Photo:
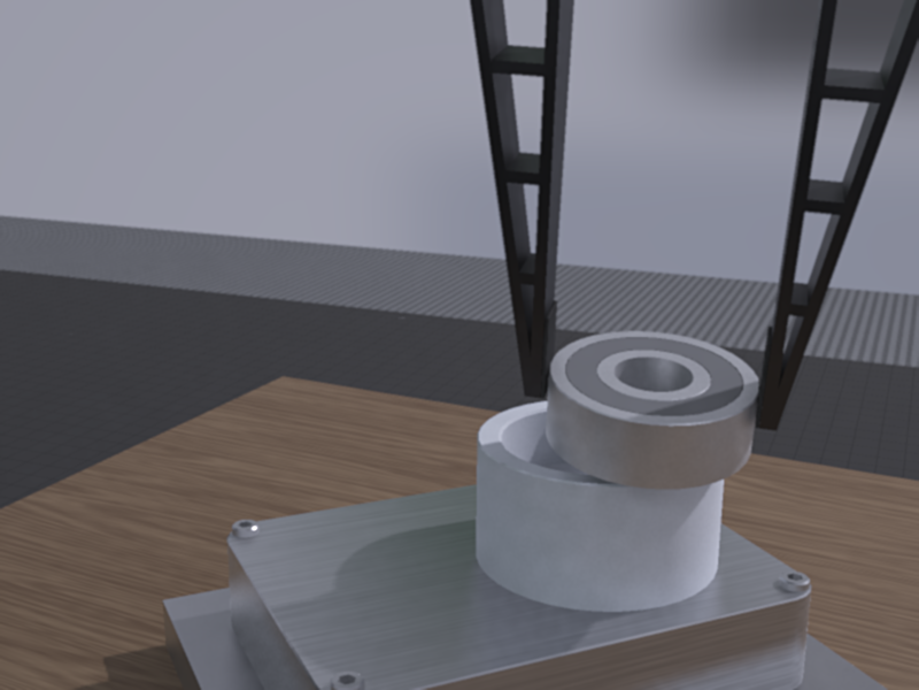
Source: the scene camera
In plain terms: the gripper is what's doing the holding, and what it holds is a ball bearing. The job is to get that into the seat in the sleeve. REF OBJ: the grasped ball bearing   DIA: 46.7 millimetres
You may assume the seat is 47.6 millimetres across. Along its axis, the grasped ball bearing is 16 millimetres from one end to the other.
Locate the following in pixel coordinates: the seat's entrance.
(600, 437)
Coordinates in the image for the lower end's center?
(647, 435)
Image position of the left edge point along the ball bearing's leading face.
(546, 426)
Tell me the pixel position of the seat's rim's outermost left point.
(501, 431)
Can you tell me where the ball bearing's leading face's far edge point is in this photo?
(648, 389)
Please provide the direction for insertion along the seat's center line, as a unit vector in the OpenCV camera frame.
[-0.01, 0.96, 0.27]
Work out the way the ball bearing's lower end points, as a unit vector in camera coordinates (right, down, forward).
[-0.02, 0.91, 0.42]
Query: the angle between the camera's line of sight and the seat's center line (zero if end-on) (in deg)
70 degrees
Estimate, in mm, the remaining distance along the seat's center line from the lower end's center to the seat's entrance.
4.9 mm
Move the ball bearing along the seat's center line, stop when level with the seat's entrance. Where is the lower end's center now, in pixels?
(646, 455)
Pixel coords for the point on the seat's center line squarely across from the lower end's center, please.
(600, 418)
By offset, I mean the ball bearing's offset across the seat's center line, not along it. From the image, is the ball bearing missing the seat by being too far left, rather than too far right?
No
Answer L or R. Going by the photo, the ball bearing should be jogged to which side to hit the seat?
L
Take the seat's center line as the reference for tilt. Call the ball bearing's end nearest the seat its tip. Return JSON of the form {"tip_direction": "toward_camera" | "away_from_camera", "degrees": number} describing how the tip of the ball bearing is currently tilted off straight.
{"tip_direction": "away_from_camera", "degrees": 9}
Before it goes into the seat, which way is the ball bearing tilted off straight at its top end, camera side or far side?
Camera side
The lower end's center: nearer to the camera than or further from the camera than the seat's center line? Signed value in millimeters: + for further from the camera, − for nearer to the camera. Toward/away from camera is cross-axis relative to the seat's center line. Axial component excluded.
-9.9
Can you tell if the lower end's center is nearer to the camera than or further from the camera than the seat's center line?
Nearer
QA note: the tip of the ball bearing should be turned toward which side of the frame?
Right
